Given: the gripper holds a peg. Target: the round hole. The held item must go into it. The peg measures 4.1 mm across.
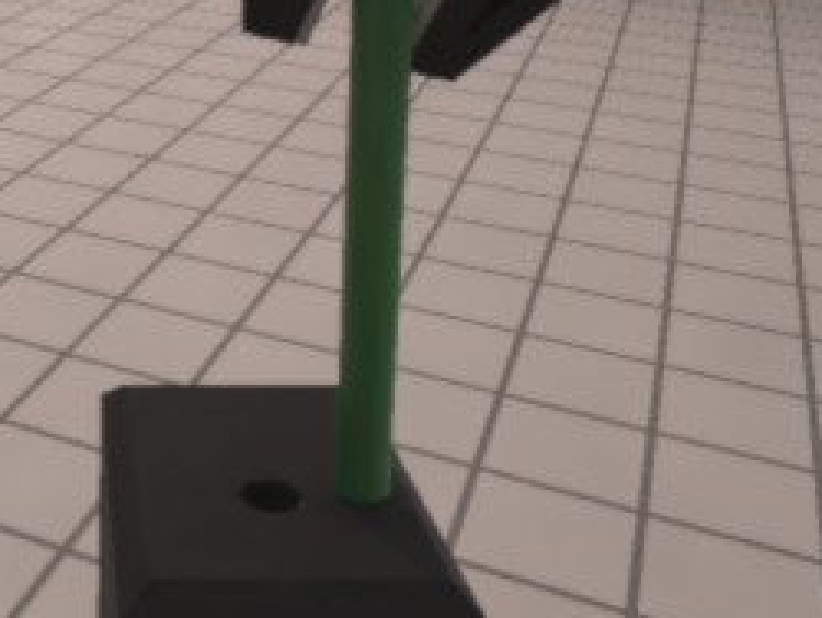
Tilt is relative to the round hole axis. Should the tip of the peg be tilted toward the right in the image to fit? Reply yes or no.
no
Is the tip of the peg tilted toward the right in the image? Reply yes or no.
yes
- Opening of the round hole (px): (270, 494)
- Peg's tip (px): (362, 487)
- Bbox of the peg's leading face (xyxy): [334, 473, 389, 501]
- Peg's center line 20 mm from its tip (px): (372, 239)
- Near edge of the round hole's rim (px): (268, 510)
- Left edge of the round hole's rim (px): (239, 490)
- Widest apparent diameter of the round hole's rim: 62 px
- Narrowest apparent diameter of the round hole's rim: 31 px
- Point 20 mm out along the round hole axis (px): (286, 249)
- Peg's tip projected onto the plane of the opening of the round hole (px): (361, 497)
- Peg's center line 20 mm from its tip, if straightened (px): (385, 239)
